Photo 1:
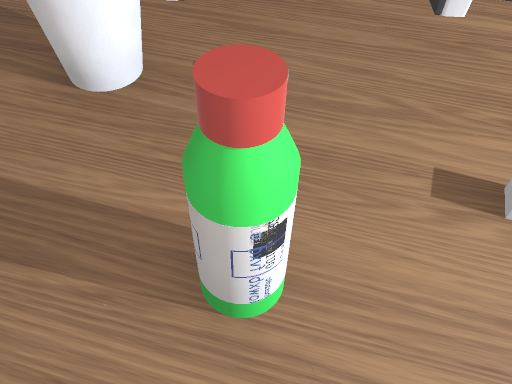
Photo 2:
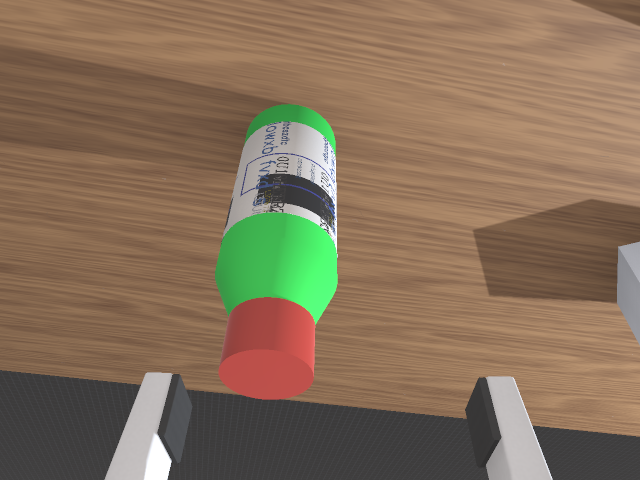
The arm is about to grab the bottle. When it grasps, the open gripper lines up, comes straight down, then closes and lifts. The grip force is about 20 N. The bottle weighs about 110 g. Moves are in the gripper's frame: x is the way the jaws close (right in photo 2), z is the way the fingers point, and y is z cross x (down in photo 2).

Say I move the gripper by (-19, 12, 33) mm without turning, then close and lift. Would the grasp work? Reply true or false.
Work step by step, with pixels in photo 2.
Open fingertips: (157, 311) and (379, 313)
Their height above the table: 104 mm
Way in: clear.
The fingers overlap it by 19 mm from their tips.
Width at the pads: 27 mm
Once gripped, the pads press on it head-on.
Weight: about 110 g
Center of mass: (282, 220), 6 mm horizontally from the middle of where it's gripped
The pads can hold that.
Answer: true
